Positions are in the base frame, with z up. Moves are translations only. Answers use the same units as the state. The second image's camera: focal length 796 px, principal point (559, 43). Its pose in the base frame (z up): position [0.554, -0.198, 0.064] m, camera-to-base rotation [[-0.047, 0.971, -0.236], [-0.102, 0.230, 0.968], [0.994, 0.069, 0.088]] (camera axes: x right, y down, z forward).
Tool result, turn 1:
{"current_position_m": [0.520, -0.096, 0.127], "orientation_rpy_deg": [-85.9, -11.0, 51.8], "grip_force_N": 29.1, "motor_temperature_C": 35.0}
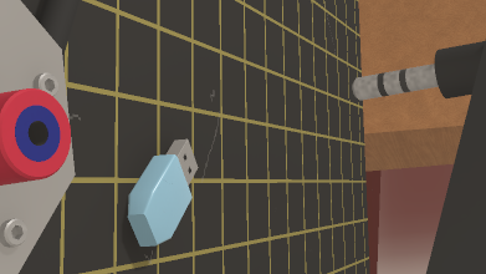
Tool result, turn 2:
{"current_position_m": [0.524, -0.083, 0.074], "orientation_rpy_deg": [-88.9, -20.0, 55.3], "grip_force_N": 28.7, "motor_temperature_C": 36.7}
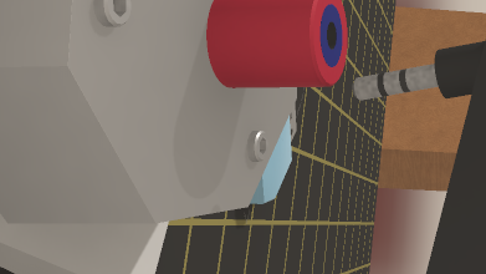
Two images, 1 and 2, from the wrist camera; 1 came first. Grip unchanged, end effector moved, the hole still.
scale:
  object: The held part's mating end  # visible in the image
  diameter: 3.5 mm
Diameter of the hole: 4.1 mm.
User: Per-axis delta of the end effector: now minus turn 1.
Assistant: [0.004, 0.013, -0.053]
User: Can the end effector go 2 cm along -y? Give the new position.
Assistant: [0.524, -0.103, 0.074]
